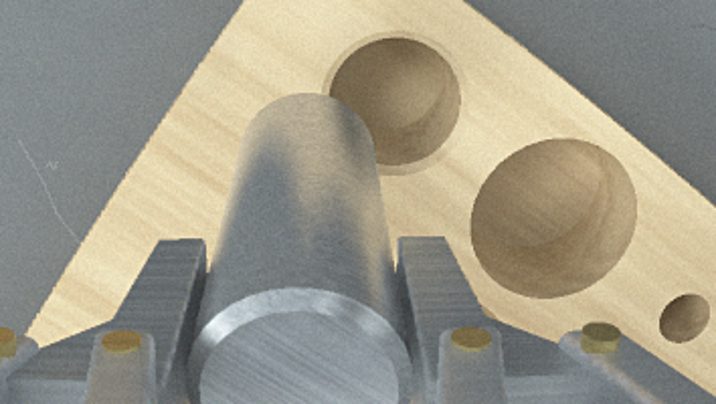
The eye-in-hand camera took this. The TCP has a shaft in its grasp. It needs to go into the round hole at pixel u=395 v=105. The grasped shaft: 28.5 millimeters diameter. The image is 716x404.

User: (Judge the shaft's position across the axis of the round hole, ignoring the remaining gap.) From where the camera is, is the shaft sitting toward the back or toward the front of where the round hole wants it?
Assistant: back

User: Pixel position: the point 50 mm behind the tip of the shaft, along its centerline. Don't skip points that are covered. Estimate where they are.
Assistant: (303, 261)

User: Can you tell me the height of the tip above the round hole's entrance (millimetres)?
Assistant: 19.3 mm

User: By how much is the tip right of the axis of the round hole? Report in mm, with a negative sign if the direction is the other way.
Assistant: -21.0

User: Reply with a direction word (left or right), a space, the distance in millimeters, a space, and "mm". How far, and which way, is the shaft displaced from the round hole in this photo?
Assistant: left 21.0 mm

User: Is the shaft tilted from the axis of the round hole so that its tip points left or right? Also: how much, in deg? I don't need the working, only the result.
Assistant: 0°

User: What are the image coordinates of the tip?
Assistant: (307, 154)

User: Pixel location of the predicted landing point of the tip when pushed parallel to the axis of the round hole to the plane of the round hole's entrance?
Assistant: (308, 128)

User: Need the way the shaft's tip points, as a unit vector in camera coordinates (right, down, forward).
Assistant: [-0.03, -0.38, 0.92]

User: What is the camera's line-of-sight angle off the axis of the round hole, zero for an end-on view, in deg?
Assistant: 16°

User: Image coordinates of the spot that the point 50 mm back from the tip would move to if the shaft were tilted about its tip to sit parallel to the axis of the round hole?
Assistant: (303, 254)

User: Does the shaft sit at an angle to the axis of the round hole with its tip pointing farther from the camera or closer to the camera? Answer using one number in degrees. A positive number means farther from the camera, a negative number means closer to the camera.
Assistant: -1

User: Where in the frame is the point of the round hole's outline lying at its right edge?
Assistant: (461, 96)

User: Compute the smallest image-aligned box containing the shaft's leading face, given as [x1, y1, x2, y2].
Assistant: [250, 99, 364, 206]
